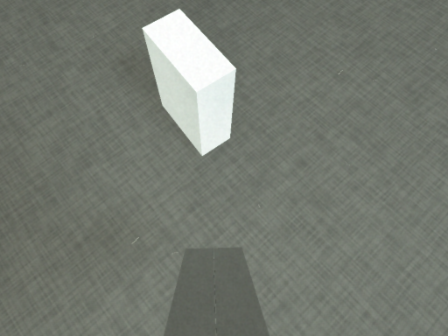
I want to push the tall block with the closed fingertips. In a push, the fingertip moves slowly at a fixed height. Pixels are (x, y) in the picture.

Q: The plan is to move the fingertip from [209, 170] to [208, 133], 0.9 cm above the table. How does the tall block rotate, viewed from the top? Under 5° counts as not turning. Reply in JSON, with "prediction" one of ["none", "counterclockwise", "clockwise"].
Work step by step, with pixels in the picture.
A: In the picture, it goes mostly up.
The center of mass is at [192, 90]. Projected to the push's height, it's at [194, 115].
The push's line passes right of the center of mass.
Pushing up, right of the center of mass, turns it counterclockwise.
Answer: {"prediction": "counterclockwise"}
